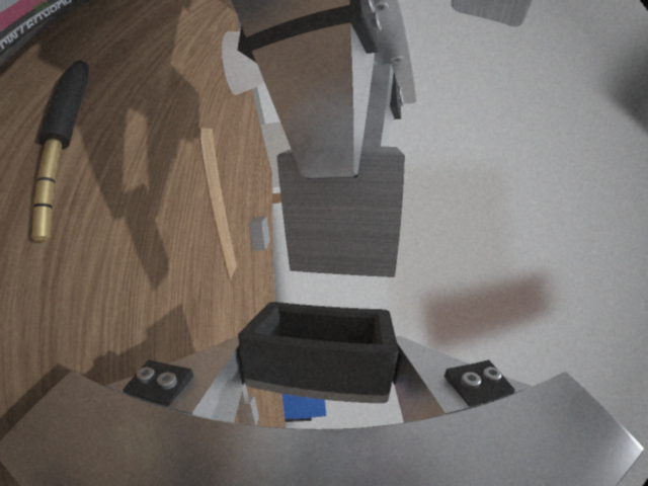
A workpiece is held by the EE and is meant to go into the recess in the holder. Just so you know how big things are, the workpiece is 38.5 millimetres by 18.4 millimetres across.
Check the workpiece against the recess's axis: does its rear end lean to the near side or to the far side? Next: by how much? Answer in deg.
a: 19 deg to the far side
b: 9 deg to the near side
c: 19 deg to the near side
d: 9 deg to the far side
c
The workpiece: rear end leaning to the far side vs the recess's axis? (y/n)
No
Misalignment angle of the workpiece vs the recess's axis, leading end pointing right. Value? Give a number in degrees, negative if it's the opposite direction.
2
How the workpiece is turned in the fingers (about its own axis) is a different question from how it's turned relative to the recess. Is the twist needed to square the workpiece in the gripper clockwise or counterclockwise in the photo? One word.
clockwise
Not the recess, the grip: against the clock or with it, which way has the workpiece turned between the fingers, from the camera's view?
against
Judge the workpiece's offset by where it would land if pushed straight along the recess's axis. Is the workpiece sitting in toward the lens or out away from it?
out
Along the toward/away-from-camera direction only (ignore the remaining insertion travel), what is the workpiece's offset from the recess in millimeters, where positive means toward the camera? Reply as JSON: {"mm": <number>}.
{"mm": -4.1}
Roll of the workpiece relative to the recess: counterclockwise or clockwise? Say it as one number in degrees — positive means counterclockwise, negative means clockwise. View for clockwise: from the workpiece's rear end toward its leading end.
-2
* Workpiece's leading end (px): (343, 262)
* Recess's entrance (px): (321, 323)
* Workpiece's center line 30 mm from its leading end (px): (343, 186)
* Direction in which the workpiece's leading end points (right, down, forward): [0.05, 0.89, 0.46]
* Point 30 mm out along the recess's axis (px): (322, 250)
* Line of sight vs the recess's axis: 63 deg
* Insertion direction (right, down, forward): [-0.01, 0.99, 0.15]
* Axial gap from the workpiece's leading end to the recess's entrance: 24.8 mm
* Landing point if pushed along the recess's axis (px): (341, 320)
